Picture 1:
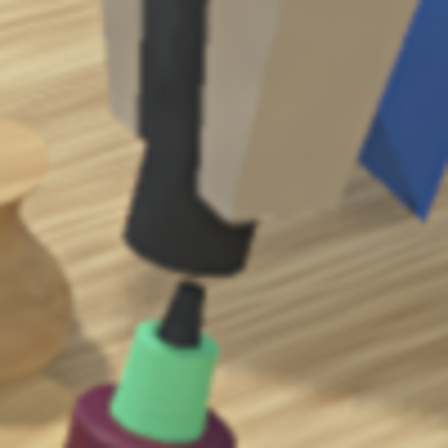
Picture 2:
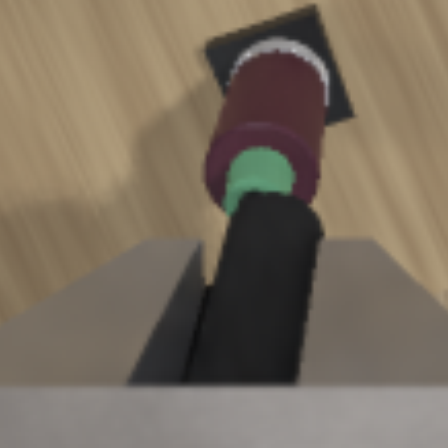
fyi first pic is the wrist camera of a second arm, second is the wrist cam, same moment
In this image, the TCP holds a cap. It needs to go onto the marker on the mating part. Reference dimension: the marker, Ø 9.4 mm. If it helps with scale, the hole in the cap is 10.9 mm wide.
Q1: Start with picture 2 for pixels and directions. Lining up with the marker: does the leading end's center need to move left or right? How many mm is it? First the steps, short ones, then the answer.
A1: Leading end at x=275, y=234, marker at x=250, y=225
Gap along the axis ≈ 2.1 mm
Pushed straight on, it lands at x=276, y=226
Its miss has a component of 25.5 px right
Scale that way ≈ 7.56 px/mm
Offset = 25.5 / 7.56 = 3.4 mm
Final answer: Left, 3.4 mm
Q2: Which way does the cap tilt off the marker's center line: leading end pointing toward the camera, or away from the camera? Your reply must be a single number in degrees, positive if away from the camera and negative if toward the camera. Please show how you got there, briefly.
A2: If it were straight, the cap would be seen about 29° from end-on
It's seen about 29° from end-on
Its tail end leans 29 - 29 = 0°
Final answer: 0
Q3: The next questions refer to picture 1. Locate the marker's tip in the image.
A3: x=192, y=285
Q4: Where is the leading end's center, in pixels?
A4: x=183, y=252
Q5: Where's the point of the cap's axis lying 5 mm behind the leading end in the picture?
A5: x=195, y=206
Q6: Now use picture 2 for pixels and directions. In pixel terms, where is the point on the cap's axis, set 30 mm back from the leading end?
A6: x=253, y=370
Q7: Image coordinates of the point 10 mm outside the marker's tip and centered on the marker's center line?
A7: x=242, y=264
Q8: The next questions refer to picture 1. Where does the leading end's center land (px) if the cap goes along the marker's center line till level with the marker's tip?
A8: x=178, y=271
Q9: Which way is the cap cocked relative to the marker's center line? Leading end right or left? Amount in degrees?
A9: 0°
